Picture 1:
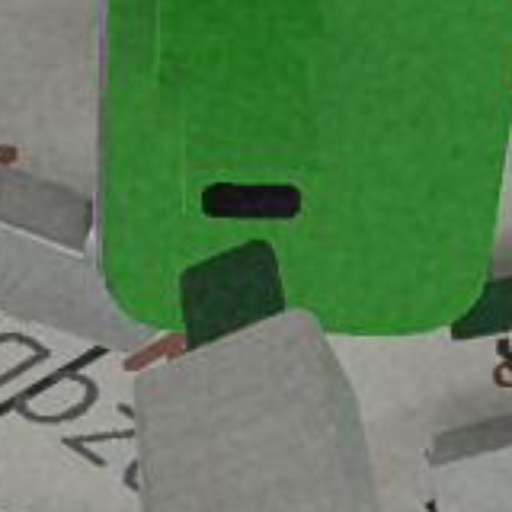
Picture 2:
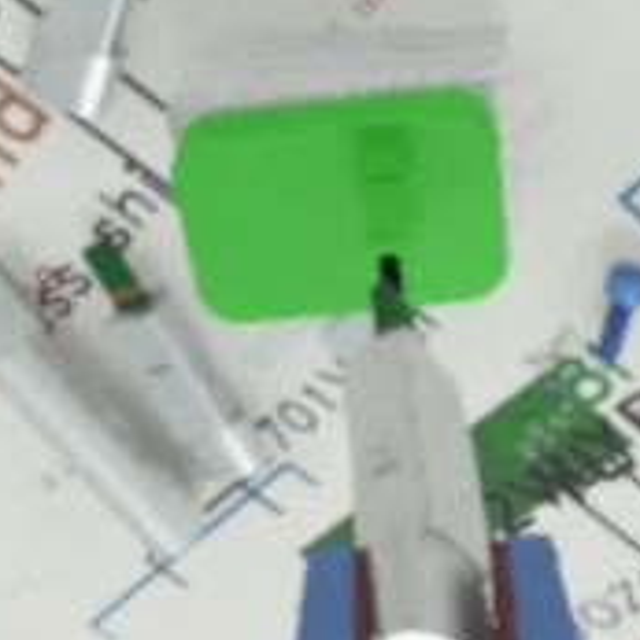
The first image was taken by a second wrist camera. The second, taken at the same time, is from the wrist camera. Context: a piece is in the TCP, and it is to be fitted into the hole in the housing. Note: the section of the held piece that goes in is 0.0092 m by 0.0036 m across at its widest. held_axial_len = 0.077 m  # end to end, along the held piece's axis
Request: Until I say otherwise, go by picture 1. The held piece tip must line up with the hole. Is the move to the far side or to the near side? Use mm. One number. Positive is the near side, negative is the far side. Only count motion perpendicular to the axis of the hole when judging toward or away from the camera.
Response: -0.6

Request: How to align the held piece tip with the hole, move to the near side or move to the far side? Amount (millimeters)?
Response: 0.6 mm to the far side

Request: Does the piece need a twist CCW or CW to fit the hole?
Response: It needs a 28° twist CW.

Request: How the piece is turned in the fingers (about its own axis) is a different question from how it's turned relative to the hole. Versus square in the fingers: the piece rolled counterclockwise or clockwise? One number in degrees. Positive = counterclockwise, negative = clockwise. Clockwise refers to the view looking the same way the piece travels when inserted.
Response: +30

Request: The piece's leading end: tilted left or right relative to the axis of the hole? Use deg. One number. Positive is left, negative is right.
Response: +2

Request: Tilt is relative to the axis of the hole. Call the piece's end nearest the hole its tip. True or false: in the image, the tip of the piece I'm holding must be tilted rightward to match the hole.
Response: True
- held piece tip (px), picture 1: [227, 267]
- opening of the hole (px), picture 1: [251, 201]
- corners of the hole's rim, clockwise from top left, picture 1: [201, 182], [303, 184], [300, 219], [200, 217]
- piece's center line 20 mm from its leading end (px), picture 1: [245, 395]
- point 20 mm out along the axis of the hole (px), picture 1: [263, 330]
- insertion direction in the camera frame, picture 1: [-0.07, -0.68, 0.73]
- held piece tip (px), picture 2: [391, 300]
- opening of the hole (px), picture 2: [390, 276]
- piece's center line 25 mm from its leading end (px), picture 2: [405, 400]
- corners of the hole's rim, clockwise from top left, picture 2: [375, 254], [399, 252], [405, 297], [382, 300]
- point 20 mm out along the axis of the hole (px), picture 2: [392, 347]
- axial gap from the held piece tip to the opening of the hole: 11.0 mm
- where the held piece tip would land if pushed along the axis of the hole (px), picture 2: [390, 262]
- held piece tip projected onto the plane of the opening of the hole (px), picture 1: [222, 198]
